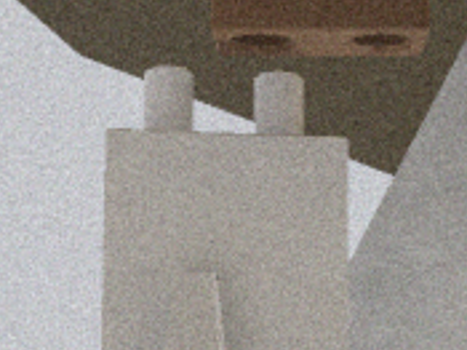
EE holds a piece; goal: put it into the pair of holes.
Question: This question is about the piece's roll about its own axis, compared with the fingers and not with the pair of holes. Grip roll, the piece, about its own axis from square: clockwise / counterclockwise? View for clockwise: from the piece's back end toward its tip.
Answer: clockwise

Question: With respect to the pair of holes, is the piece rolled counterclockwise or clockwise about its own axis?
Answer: clockwise

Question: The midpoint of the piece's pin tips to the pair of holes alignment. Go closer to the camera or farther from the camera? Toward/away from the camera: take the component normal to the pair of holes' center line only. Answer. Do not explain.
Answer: closer

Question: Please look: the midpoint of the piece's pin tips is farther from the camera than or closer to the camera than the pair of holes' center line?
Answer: farther

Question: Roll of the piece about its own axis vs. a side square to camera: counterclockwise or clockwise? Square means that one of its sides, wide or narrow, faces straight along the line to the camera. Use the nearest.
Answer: clockwise
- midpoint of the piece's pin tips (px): (224, 73)
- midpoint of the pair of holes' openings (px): (320, 43)
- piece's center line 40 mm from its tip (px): (222, 303)
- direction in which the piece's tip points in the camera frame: [0.00, -0.99, 0.11]
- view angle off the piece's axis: 75.7°
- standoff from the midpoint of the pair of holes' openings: 2 mm
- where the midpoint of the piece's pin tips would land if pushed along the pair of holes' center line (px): (224, 64)
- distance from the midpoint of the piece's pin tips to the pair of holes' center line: 21 mm
